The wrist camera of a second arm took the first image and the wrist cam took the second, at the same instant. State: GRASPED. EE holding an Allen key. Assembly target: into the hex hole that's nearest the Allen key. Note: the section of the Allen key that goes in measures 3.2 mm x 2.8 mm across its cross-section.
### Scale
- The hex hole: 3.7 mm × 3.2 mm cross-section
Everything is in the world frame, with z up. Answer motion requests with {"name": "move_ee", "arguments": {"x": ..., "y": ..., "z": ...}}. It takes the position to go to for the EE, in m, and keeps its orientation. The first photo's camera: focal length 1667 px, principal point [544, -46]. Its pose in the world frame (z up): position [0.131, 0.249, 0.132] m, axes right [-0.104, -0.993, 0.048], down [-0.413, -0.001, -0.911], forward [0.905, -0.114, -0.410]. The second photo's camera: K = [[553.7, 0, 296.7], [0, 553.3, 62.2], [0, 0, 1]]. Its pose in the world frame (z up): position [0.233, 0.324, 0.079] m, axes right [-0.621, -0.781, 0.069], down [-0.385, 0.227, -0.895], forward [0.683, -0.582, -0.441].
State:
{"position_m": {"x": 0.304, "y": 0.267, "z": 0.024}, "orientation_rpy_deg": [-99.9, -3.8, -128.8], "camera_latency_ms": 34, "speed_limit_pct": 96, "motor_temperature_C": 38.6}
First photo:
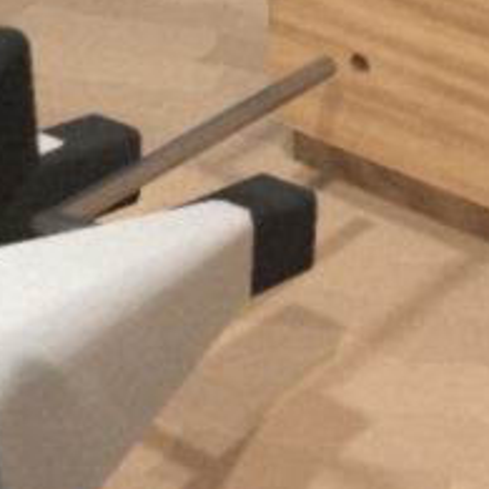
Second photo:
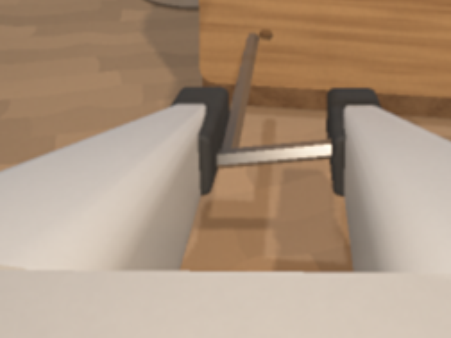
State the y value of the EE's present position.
0.267 m
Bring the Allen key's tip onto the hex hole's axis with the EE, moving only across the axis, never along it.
{"name": "move_ee", "arguments": {"x": 0.302, "y": 0.265, "z": 0.024}}
